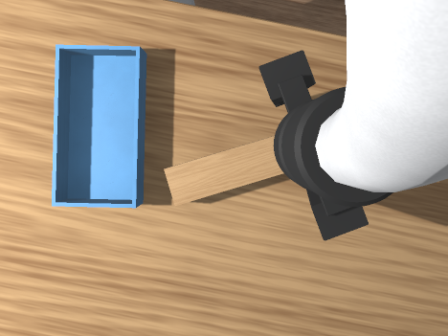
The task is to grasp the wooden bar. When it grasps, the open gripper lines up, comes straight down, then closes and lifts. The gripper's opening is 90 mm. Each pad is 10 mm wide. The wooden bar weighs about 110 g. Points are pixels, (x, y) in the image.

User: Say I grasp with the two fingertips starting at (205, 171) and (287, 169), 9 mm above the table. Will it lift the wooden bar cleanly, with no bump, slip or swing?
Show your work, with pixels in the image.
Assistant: Way in: a finger hits the wooden bar at (202, 168).
Answer: No.
